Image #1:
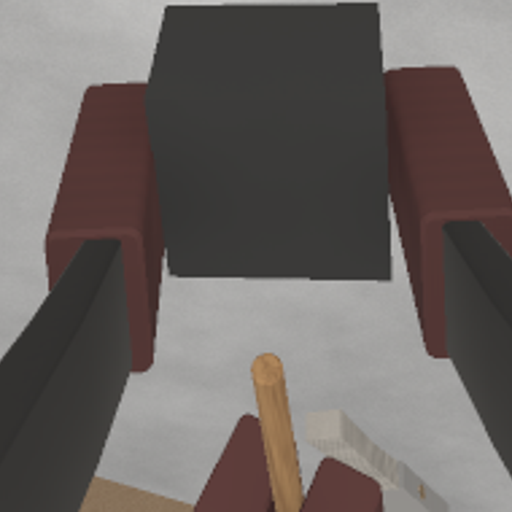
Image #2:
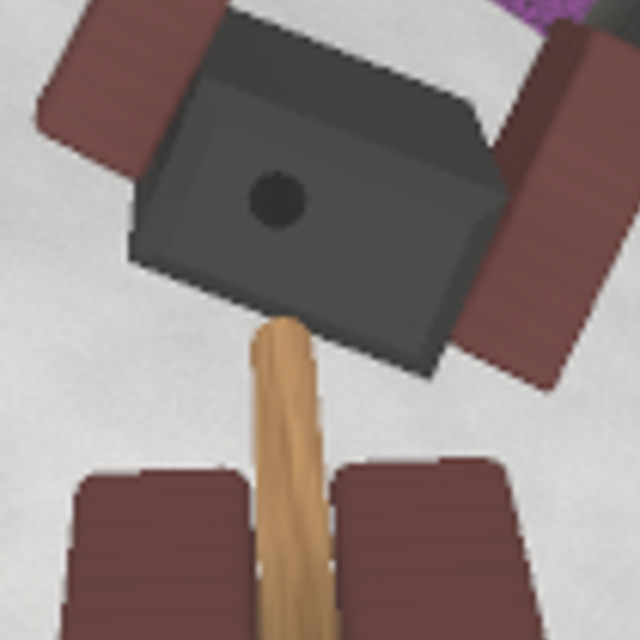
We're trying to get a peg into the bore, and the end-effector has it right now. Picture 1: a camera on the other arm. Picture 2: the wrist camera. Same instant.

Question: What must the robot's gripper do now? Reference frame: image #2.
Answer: Tilt the peg's tail end 5° towards the camera, pivoting on its tip. Move the peg 1 mm right and 2 mm towards the camera. Then guide it straight in.
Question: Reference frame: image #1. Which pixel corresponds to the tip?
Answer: (266, 367)
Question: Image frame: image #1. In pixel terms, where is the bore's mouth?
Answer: (249, 246)
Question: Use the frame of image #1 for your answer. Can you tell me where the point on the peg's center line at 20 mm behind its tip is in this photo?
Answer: (280, 452)
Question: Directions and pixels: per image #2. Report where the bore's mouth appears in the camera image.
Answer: (277, 200)
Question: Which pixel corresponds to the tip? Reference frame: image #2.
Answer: (282, 344)
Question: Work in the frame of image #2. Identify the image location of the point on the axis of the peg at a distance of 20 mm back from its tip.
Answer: (291, 498)
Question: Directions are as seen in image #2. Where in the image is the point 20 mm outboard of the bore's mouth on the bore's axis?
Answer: (285, 291)
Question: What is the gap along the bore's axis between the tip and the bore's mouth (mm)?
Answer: 25
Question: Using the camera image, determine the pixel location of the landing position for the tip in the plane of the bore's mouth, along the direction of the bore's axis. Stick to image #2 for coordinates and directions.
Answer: (272, 225)
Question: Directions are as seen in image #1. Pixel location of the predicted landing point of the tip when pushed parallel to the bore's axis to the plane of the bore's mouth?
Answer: (253, 232)
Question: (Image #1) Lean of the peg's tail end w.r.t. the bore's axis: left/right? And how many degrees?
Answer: 2° right
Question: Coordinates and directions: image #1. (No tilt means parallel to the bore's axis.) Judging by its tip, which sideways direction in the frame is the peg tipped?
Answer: Left
